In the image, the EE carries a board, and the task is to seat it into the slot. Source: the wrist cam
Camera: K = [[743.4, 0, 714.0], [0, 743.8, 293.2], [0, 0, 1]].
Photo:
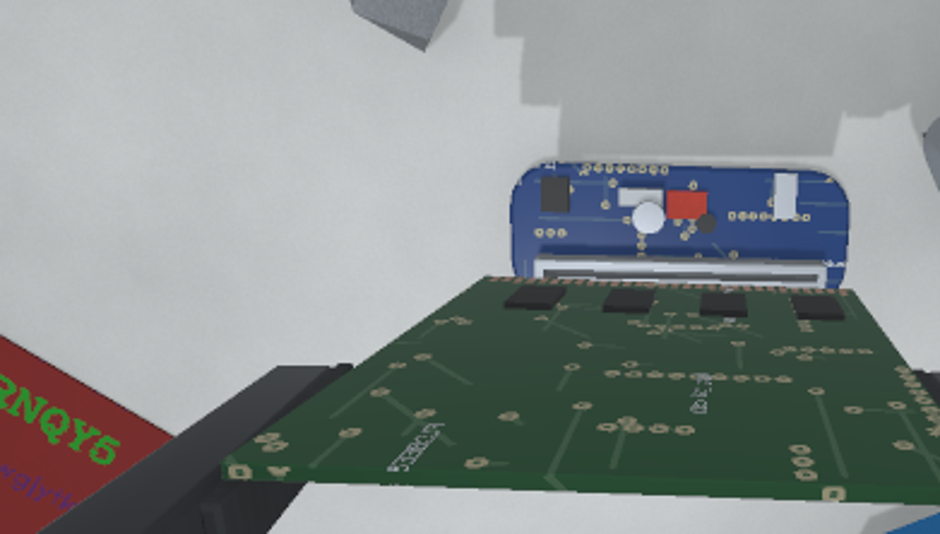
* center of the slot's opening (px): [682, 275]
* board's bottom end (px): [668, 286]
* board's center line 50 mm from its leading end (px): [636, 396]
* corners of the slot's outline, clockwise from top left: [546, 269], [815, 274], [814, 282], [546, 277]
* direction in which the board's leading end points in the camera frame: [0.01, -0.24, 0.97]
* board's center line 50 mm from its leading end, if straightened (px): [675, 388]
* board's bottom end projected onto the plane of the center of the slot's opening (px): [666, 246]
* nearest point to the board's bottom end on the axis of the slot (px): [690, 324]
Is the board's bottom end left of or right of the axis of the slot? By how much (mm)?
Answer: left, 3.6 mm
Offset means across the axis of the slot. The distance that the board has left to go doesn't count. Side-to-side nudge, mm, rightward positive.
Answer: 3.6 mm
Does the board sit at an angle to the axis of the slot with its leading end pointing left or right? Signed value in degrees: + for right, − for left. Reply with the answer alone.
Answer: 5
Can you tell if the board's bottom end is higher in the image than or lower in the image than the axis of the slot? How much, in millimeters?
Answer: higher, 6.7 mm
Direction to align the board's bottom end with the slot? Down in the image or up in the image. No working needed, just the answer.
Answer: down
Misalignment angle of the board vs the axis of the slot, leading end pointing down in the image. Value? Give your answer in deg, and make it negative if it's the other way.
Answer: -1
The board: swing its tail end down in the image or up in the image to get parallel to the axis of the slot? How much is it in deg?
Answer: up, 1°
